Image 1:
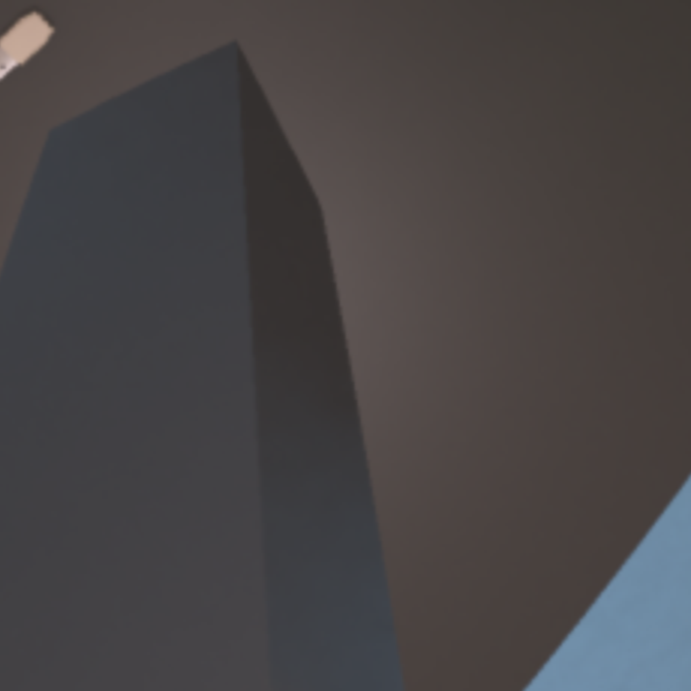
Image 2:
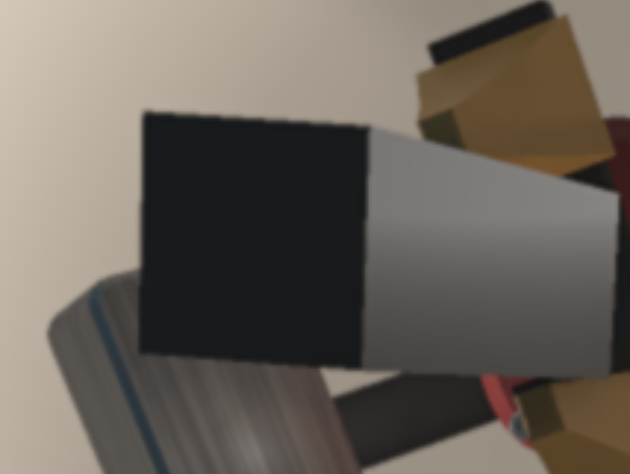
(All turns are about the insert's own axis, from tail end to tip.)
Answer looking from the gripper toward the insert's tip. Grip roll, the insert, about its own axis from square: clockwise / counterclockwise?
counterclockwise
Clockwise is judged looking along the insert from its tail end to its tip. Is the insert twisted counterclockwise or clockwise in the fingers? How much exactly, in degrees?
counterclockwise, 23°
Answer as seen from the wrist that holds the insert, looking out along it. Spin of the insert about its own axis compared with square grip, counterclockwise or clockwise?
counterclockwise
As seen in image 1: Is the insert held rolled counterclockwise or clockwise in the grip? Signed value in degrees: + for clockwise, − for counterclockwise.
-23
